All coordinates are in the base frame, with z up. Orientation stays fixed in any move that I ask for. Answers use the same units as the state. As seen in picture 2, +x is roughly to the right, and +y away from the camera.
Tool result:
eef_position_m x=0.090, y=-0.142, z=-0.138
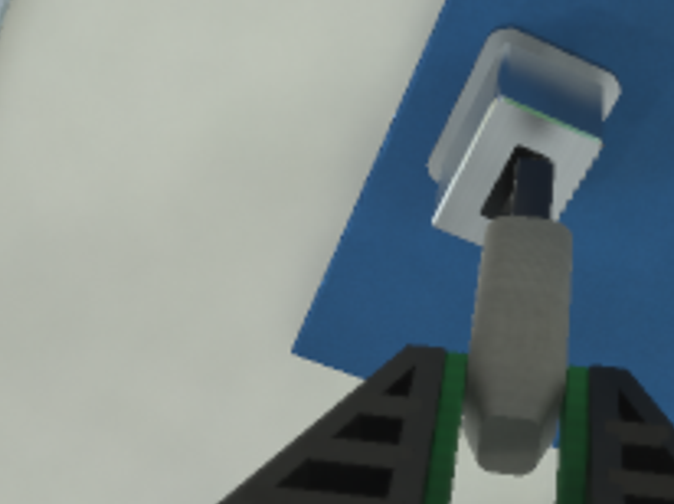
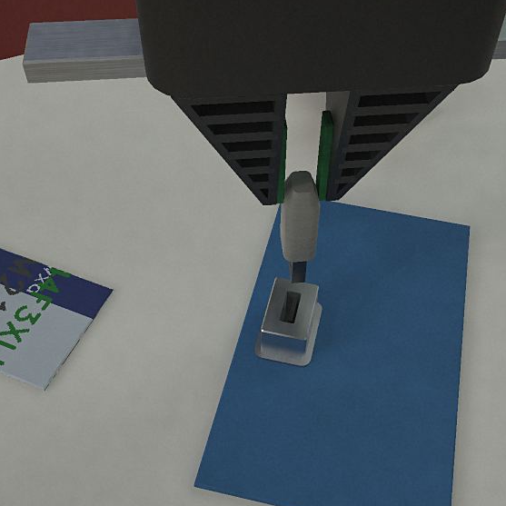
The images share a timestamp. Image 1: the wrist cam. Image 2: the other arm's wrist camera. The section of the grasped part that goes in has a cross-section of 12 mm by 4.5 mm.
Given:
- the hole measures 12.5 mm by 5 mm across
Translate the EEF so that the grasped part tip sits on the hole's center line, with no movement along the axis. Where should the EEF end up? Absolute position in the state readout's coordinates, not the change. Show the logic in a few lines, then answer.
Now at x=0.090, y=-0.142, z=-0.138
Move by x=0.000, y=-0.007, z=0.000
x: 0.090 + 0.000 = 0.090
y: -0.142 - 0.007 = -0.149
z: -0.138 + 0.000 = -0.138
=> x=0.090, y=-0.149, z=-0.138
